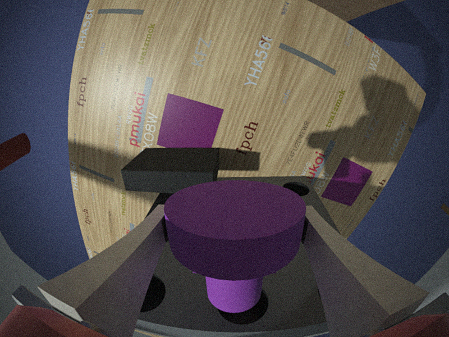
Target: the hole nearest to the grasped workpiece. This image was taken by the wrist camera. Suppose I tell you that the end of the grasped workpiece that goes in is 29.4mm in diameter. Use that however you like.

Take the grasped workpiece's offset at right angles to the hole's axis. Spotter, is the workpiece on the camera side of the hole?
Yes
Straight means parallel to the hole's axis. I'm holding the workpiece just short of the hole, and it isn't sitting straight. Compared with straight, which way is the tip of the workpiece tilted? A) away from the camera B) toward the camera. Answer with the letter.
B
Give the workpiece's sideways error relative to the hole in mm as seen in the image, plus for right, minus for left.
-5 mm
